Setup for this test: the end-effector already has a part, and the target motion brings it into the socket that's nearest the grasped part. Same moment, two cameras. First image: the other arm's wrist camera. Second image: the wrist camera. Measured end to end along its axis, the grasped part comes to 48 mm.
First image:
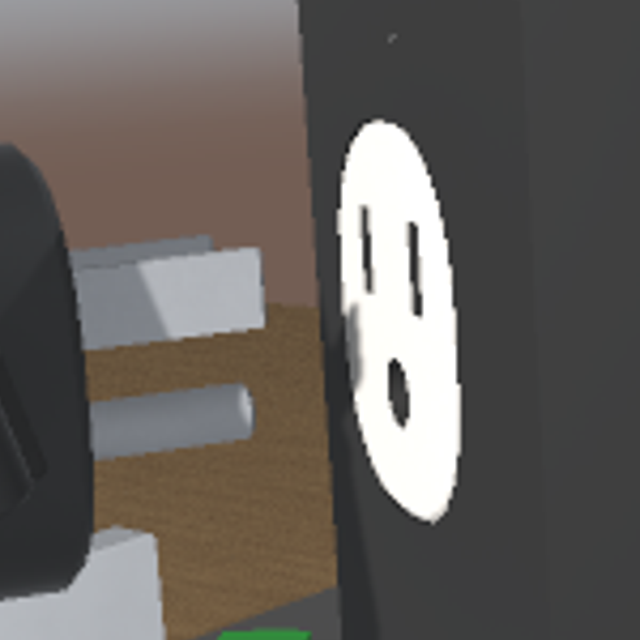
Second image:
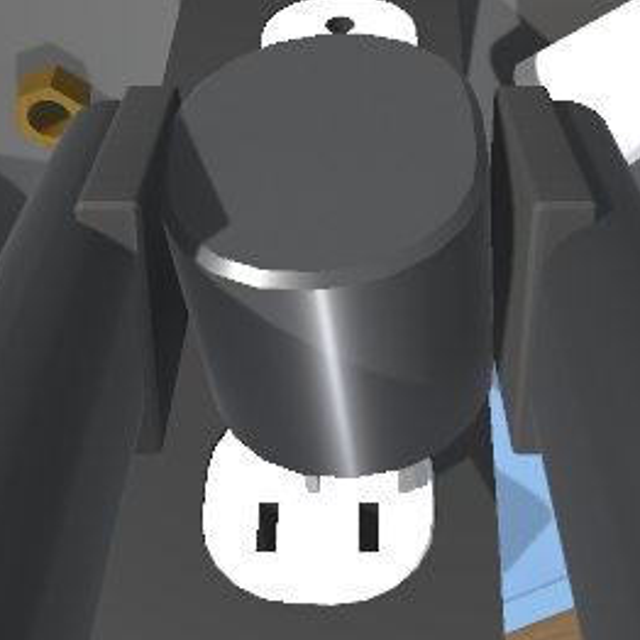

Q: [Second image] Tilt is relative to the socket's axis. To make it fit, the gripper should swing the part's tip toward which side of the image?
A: Left

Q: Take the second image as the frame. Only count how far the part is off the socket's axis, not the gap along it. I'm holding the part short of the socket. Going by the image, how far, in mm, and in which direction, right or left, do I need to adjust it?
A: 6.3 mm, left

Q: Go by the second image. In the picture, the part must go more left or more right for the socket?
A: More left

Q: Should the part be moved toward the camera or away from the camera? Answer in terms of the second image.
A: toward the camera

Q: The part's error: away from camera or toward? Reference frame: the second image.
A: Away from the camera.
